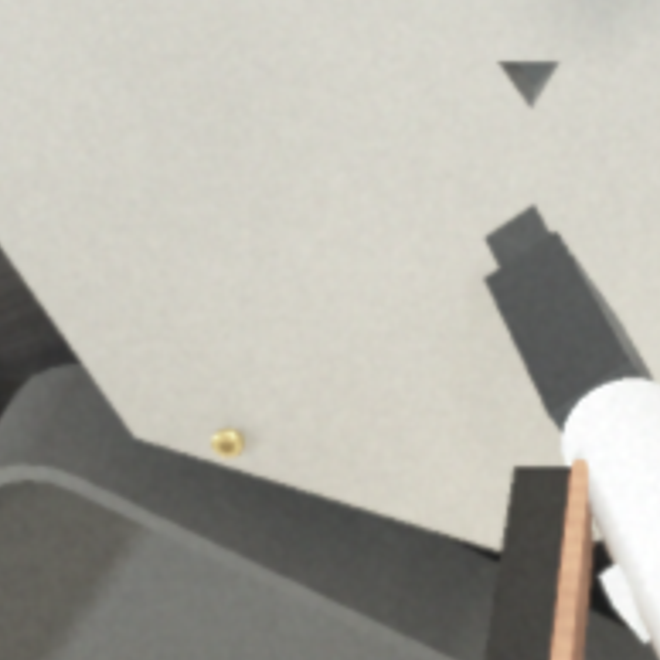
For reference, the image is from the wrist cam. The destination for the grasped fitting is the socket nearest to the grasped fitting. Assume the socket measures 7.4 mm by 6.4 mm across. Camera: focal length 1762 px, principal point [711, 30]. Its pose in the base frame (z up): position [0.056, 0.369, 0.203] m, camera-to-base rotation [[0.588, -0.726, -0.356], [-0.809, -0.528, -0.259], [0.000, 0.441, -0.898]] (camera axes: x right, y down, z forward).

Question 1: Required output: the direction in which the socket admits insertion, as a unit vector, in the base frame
[0.00, 0.00, -1.00]
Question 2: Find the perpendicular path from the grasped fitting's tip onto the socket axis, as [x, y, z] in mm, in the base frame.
[2.6, 3.2, 0.0]
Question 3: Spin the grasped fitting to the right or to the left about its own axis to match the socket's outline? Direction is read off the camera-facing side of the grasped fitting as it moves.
right
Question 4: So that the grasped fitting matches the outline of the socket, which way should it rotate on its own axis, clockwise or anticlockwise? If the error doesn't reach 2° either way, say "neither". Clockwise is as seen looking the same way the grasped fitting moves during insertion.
clockwise
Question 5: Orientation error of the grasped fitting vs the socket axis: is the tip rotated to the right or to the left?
left
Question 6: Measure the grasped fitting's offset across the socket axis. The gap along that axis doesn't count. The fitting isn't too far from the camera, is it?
Yes, it is.
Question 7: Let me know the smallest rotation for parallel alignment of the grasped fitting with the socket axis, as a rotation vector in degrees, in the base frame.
[-17, -12, 0]
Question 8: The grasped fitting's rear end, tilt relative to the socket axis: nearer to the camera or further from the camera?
nearer
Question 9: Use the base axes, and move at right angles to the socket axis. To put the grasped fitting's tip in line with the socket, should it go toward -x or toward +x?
+x
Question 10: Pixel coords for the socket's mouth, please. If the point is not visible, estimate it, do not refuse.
[529, 78]
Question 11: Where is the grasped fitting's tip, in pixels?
[517, 231]
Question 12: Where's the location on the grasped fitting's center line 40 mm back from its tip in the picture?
[641, 466]
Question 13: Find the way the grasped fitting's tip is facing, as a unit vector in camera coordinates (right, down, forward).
[-0.36, -0.41, 0.84]
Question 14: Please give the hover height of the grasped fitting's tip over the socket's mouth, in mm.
27.0 mm
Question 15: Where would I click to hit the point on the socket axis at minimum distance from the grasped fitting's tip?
[505, 198]
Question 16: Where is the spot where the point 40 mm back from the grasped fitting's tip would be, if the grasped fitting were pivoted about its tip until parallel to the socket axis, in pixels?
[470, 487]
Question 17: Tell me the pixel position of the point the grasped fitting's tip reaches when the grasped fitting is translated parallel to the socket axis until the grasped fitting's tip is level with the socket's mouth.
[539, 107]
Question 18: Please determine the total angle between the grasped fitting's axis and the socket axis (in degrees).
21°
